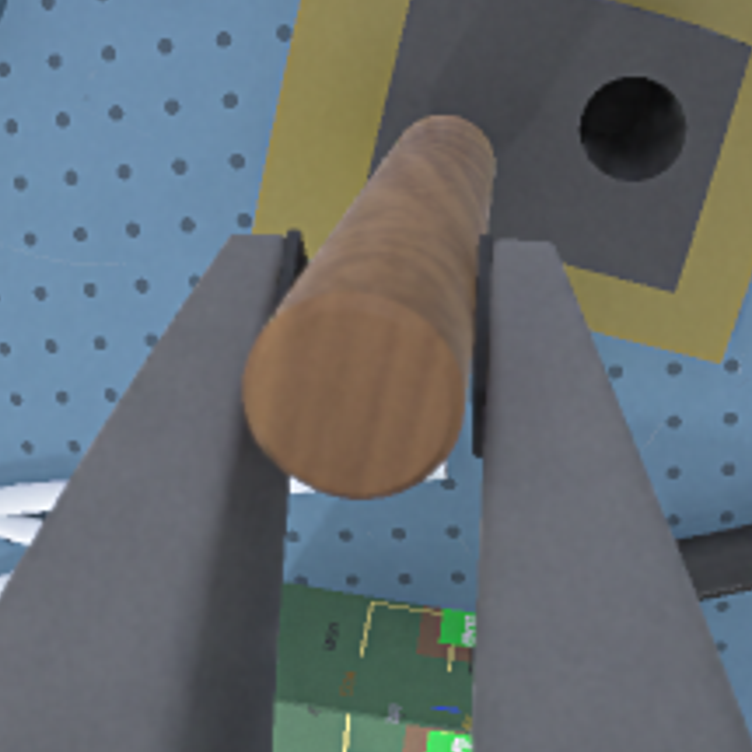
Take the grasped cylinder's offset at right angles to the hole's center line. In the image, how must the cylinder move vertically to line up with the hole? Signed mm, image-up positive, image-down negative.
+4 mm
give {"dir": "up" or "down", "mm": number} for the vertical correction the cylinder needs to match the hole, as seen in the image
{"dir": "up", "mm": 4}
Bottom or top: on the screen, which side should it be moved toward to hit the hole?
top
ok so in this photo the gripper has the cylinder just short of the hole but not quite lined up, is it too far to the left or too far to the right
too far to the left
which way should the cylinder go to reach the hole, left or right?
right
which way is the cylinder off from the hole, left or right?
left
